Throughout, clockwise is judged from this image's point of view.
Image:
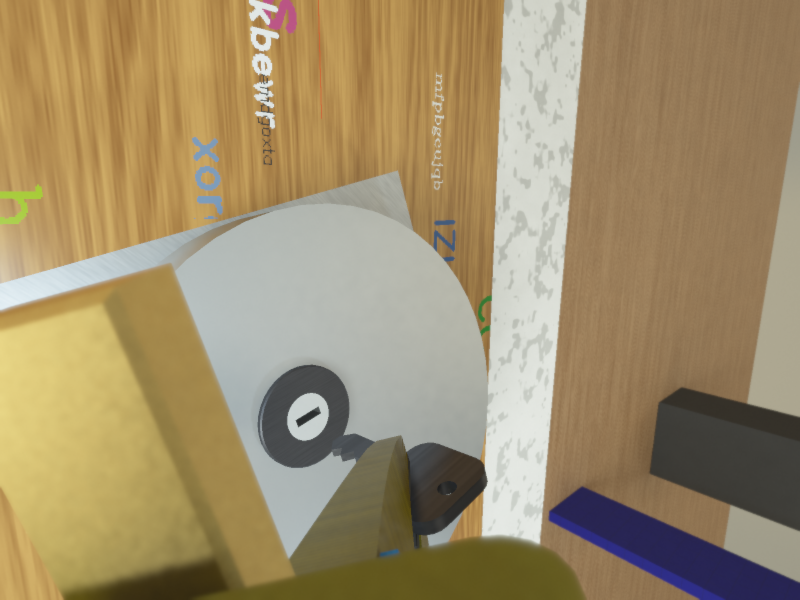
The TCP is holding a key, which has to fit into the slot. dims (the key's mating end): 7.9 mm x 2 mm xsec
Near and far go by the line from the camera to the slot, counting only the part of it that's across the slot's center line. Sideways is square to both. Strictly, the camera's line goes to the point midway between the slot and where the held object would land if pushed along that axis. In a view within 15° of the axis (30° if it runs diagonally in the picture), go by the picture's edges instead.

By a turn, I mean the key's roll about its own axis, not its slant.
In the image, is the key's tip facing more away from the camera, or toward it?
away
